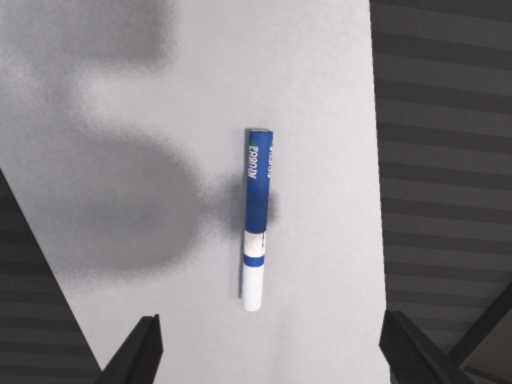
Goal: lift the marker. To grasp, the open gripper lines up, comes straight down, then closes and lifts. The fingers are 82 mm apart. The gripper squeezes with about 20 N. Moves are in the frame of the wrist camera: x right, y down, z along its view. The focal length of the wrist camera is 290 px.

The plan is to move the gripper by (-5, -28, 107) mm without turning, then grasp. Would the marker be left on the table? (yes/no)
no
